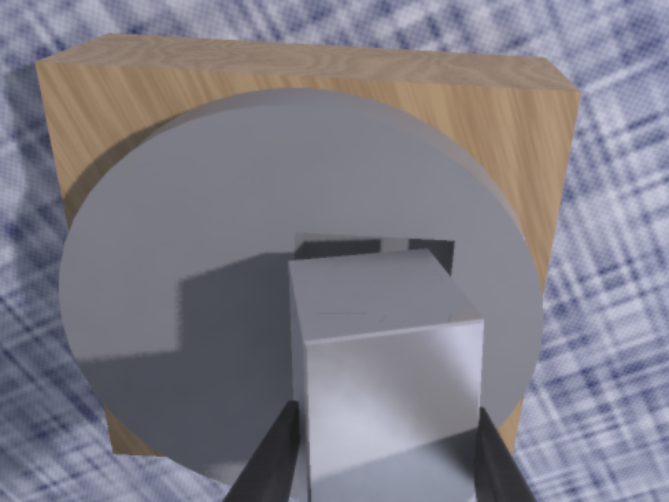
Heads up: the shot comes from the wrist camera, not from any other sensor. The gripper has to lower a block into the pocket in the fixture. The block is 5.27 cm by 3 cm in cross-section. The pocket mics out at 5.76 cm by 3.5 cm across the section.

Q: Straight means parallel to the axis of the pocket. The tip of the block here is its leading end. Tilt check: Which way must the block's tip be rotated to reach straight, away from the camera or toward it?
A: The tip must be rotated 11° toward the camera.
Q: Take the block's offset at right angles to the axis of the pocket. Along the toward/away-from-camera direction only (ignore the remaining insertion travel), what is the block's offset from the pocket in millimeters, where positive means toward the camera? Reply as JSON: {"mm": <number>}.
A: {"mm": 1}
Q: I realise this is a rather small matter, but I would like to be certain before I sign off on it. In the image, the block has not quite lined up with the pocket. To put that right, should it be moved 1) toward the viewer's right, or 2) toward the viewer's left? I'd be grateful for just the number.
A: 1
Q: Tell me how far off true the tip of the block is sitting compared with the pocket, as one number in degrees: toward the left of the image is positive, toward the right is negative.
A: 14°
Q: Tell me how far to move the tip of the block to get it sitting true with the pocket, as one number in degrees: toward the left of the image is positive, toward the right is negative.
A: -14°
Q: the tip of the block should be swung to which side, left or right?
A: right
